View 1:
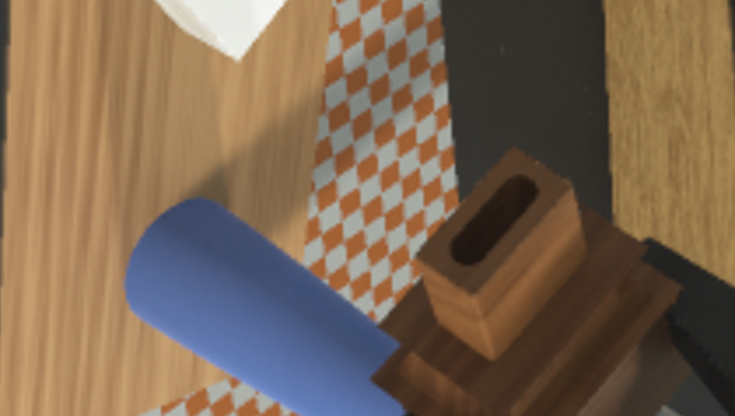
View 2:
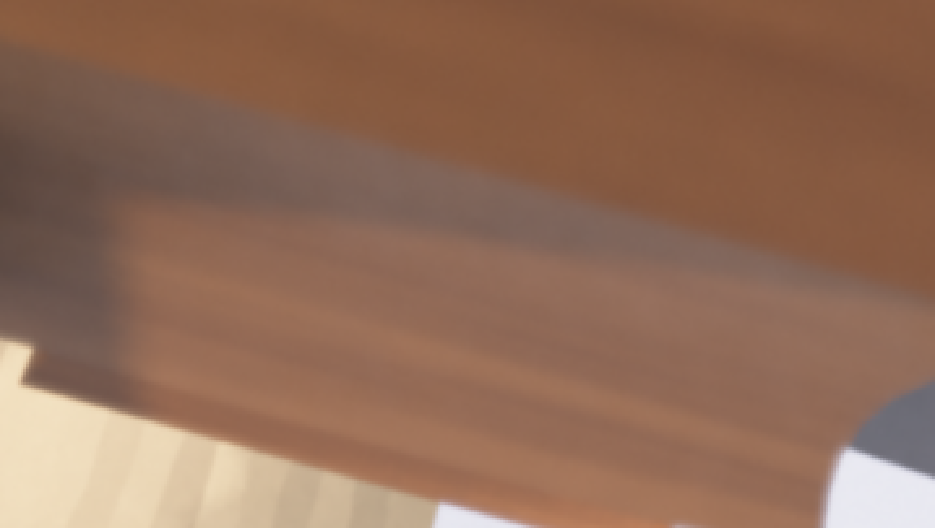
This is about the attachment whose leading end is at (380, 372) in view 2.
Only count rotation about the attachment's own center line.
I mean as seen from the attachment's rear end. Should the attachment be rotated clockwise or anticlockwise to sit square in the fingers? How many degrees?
Anticlockwise, 15.8°
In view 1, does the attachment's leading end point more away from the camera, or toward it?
Toward
